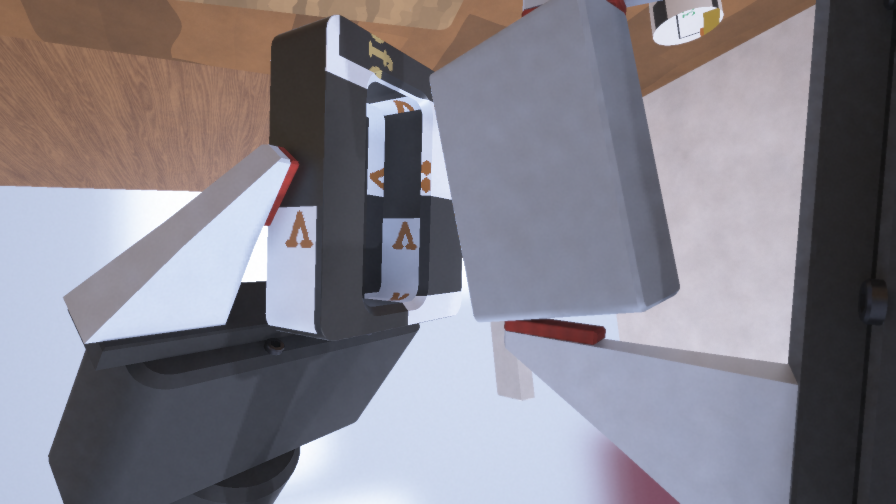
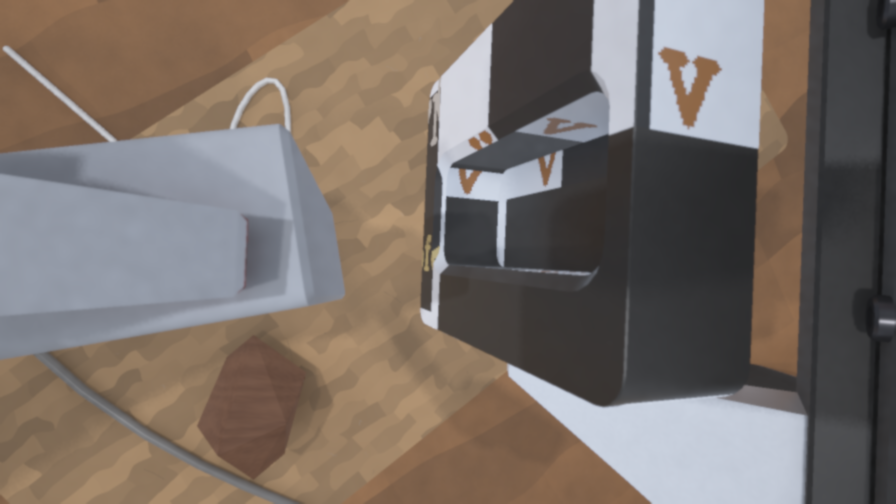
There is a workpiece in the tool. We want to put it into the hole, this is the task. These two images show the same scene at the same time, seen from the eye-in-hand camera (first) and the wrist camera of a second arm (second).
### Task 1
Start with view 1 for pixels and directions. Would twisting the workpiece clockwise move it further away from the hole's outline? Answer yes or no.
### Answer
No
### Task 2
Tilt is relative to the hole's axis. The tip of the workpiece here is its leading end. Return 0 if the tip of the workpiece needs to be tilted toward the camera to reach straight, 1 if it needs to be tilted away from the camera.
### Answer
0
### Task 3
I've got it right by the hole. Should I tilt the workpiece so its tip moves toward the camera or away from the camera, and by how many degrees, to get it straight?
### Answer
Tip toward the camera, 10°
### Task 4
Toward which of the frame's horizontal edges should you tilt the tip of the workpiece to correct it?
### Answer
Toward the top edge
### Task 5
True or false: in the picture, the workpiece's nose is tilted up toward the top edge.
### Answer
False
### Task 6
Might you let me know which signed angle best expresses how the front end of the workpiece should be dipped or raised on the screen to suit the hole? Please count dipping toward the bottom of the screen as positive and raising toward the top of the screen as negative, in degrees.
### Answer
-12°
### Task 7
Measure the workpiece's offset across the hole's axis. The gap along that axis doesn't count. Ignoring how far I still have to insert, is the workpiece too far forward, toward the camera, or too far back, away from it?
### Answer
It's too far forward.
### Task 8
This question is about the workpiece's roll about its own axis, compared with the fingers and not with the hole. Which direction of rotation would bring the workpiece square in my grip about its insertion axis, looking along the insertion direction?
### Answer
Clockwise
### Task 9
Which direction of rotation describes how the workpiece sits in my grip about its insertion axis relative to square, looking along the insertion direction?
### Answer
Counterclockwise
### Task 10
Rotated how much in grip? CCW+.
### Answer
+7°
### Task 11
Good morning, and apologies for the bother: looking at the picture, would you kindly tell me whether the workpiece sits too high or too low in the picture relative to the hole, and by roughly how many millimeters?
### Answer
Too low, by 0.6 mm
